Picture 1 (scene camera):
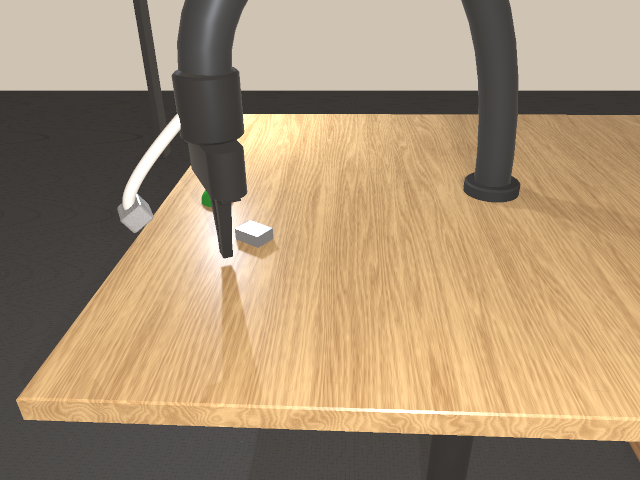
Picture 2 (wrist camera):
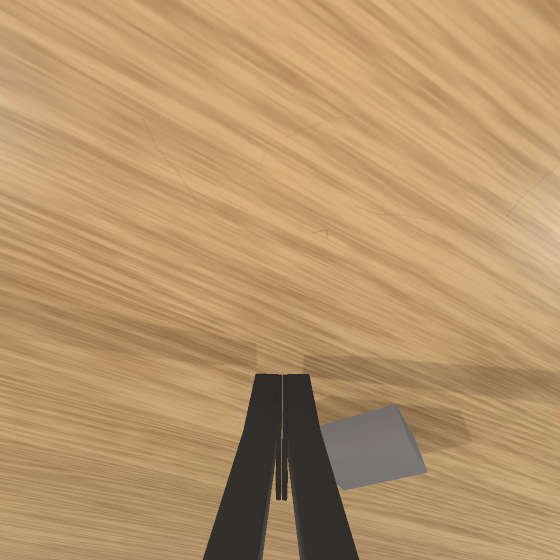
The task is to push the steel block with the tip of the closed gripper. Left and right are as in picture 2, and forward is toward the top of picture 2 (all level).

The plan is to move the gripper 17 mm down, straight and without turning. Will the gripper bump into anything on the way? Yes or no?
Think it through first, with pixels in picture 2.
Path of the gripper's tip: [282, 384] to [282, 351]
Height above the table: 11 mm to -6 mm
After 12 mm, a finger hits the table at [285, 371].
Answer: Yes

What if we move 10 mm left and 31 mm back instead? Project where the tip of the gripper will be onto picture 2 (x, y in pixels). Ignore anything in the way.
[260, 428]
